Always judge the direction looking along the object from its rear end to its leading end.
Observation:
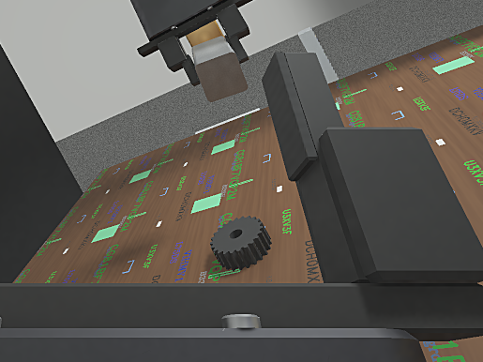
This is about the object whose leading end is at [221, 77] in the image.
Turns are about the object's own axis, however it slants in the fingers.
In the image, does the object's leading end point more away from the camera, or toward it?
toward
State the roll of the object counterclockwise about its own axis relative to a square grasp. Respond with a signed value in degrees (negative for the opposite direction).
7
